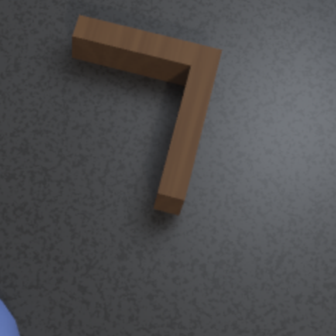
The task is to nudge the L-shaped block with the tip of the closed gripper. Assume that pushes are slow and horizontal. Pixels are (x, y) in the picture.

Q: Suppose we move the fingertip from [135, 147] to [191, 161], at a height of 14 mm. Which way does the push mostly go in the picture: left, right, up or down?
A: right

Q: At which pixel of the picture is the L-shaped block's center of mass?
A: [164, 94]

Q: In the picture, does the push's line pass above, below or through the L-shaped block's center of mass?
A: Below it

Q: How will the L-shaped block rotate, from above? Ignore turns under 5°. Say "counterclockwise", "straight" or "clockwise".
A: counterclockwise
